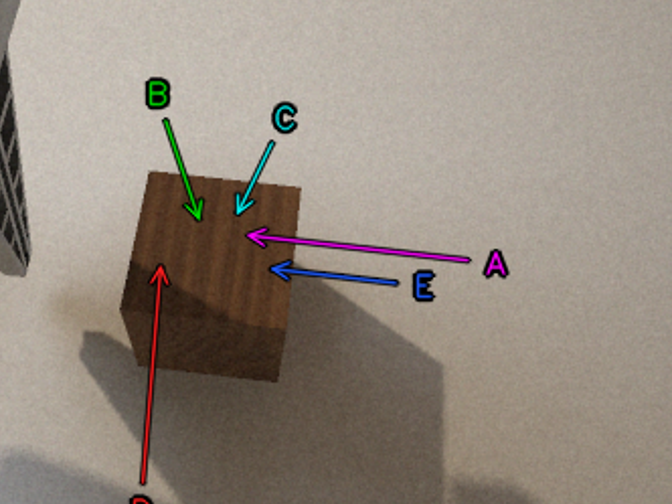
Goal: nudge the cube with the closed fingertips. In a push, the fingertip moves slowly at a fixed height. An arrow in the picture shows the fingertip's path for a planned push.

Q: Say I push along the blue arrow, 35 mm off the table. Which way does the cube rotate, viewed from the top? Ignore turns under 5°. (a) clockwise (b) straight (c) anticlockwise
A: b
